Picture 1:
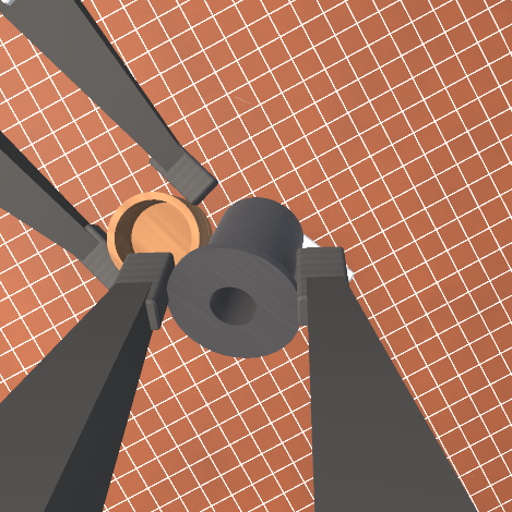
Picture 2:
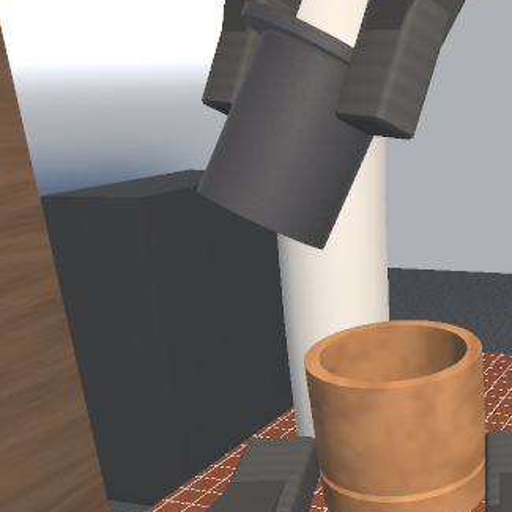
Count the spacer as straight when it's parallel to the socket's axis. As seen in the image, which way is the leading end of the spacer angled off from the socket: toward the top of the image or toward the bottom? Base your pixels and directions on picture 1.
top
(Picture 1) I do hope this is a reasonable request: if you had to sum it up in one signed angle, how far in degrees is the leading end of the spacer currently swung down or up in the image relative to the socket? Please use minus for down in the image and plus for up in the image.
+31.0°
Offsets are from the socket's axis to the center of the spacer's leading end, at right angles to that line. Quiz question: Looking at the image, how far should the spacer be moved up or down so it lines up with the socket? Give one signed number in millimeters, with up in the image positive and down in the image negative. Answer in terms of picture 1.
-1.0 mm
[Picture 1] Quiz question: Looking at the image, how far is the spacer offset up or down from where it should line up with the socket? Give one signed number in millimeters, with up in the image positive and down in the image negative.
+1.0 mm
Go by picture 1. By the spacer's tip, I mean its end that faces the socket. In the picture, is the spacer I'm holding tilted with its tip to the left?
No
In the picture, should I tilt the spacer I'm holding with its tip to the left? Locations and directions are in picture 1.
Yes
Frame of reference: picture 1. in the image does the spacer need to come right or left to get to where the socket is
left
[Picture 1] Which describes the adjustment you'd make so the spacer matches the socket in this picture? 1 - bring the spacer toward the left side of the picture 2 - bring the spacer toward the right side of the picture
1
